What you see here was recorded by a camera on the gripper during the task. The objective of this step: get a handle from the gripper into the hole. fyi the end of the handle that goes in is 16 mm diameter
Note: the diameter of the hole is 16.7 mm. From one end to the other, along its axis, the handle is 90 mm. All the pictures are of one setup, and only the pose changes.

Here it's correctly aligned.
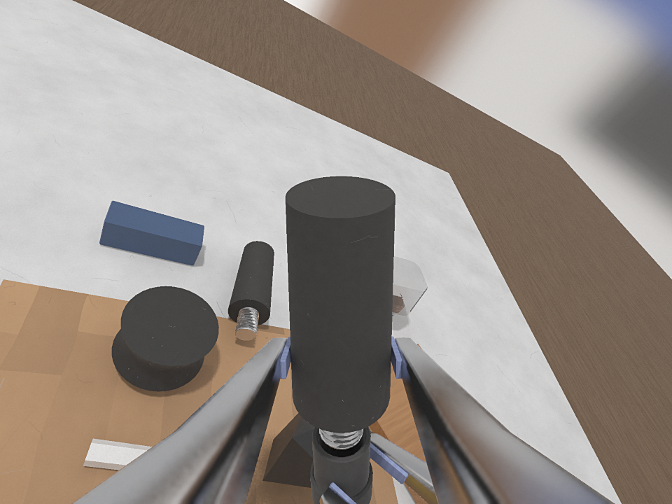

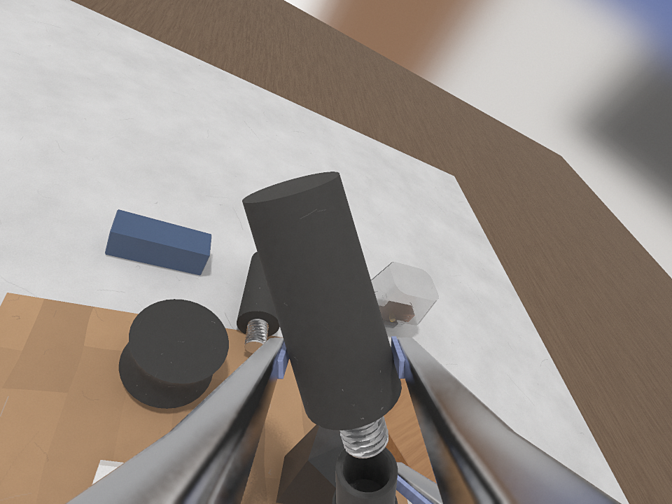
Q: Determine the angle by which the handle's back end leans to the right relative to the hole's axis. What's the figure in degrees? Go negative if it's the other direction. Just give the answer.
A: -15
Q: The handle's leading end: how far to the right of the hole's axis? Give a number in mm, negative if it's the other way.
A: -0.4

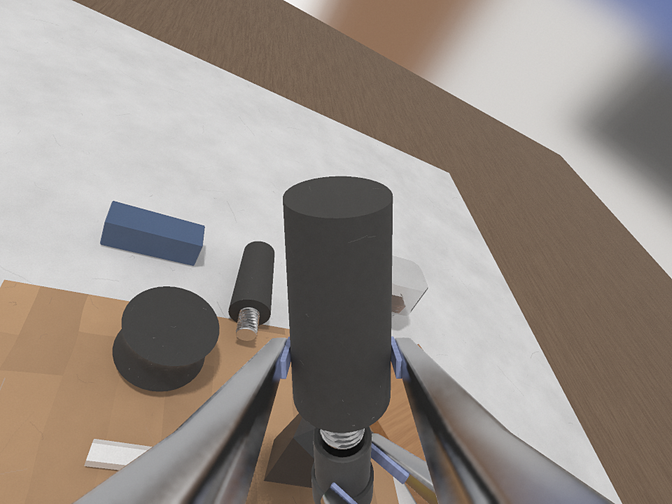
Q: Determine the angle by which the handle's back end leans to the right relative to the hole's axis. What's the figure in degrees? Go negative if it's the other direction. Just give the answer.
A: -1
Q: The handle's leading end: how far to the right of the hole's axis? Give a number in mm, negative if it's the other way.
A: 0.0

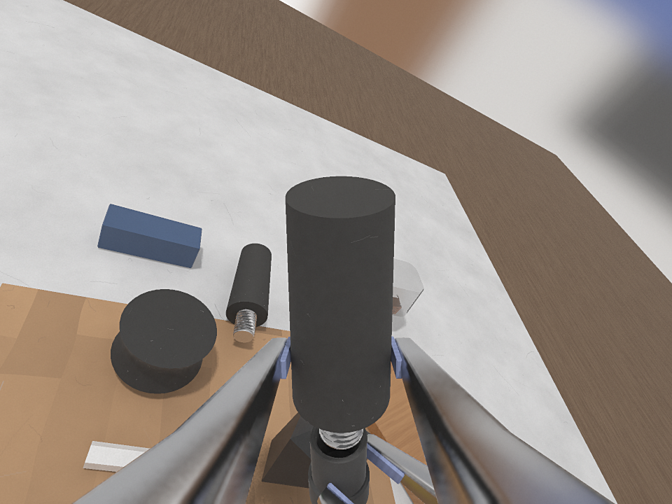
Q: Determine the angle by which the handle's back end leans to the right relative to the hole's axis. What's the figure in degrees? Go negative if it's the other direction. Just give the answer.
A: 0
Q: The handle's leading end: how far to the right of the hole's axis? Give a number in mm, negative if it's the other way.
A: +1.0

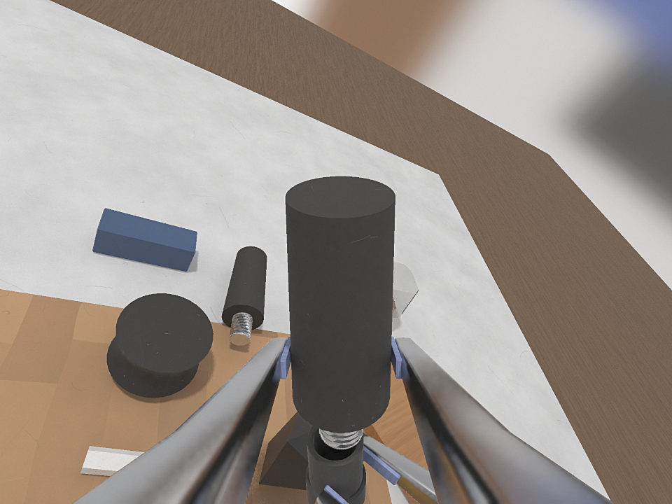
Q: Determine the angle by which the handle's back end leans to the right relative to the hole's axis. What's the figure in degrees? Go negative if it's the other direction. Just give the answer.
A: 0
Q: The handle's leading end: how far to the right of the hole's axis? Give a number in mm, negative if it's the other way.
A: +2.2

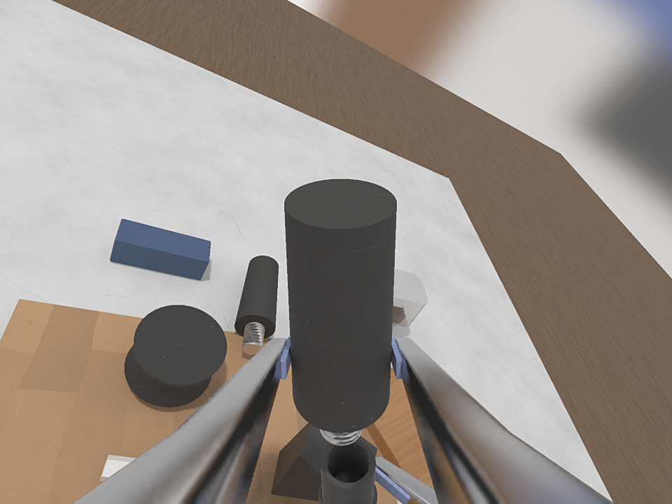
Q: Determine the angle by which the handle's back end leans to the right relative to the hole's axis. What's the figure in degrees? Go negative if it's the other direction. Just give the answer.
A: 0
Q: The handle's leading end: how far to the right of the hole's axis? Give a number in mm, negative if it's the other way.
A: -2.6

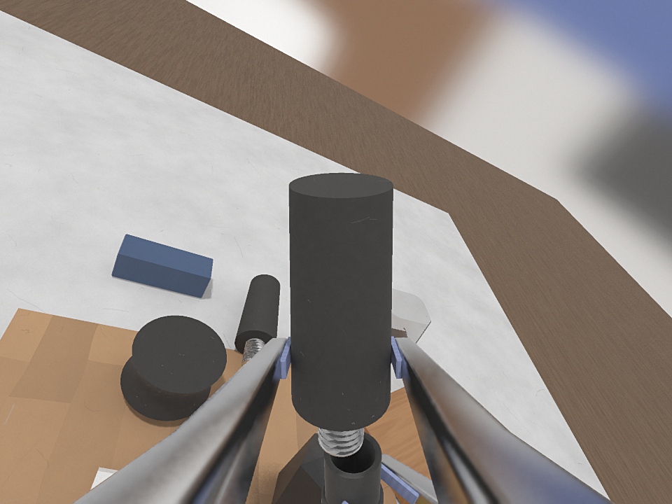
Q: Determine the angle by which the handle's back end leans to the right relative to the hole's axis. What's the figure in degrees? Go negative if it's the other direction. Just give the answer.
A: 0
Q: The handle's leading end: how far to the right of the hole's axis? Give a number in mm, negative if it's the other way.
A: -4.2

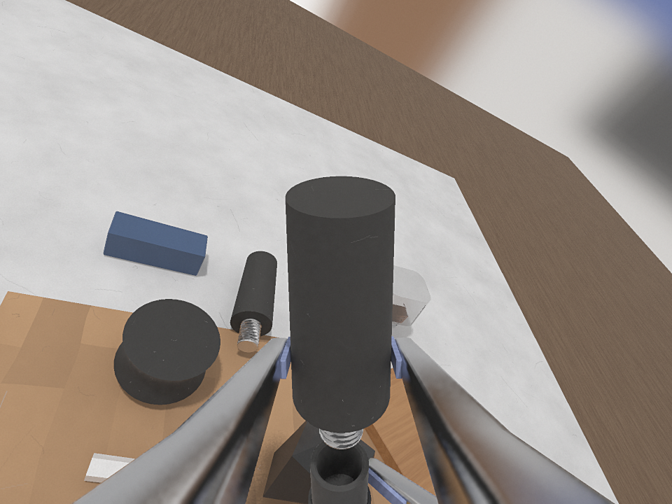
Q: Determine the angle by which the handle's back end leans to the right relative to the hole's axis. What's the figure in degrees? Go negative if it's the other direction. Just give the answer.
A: 0
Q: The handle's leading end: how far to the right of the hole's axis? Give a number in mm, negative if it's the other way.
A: +0.8
